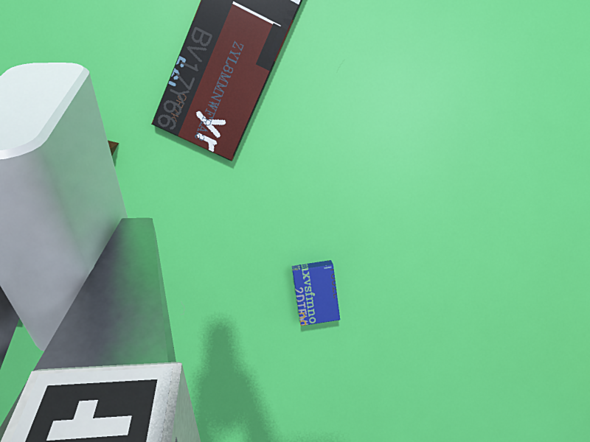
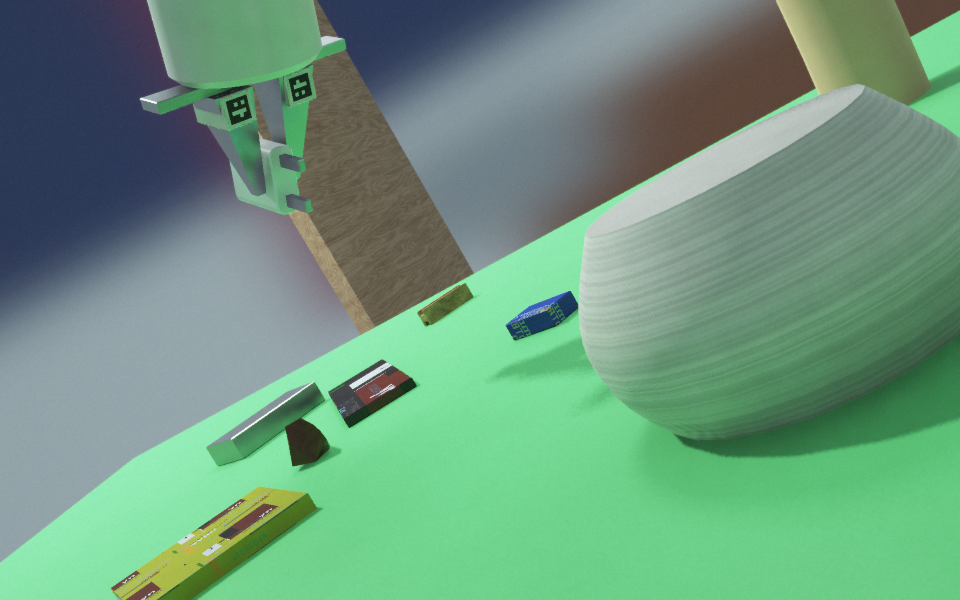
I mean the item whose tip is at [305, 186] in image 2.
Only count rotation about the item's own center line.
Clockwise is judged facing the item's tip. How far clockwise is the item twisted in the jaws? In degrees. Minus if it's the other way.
5
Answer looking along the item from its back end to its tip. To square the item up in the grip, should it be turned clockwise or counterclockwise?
clockwise
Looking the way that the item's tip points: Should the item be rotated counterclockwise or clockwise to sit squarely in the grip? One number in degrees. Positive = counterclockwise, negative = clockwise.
-5
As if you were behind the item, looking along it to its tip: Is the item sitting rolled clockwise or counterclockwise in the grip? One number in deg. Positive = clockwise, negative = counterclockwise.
-5
